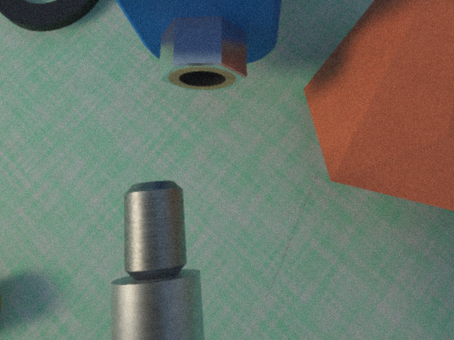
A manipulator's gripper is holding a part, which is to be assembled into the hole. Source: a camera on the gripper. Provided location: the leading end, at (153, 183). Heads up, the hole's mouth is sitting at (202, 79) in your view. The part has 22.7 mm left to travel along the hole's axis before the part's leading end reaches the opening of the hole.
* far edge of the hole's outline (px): (201, 86)
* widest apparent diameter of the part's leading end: 41 px
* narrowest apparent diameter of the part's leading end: 4 px
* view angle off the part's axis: 85.2°
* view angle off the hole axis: 70.5°
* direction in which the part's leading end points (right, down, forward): [-0.10, -0.93, 0.34]
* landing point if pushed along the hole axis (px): (161, 58)
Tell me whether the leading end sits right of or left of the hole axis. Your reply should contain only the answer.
left
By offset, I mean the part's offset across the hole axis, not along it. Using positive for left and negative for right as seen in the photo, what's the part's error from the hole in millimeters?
+8.3 mm
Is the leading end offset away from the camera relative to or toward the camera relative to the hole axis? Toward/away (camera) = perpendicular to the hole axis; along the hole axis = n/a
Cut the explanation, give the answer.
toward
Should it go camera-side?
No.
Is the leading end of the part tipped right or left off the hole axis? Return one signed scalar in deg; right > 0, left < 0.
-5.7
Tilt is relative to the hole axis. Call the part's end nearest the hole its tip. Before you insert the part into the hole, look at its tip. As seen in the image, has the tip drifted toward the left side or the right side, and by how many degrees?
The left side, 5.7 degrees
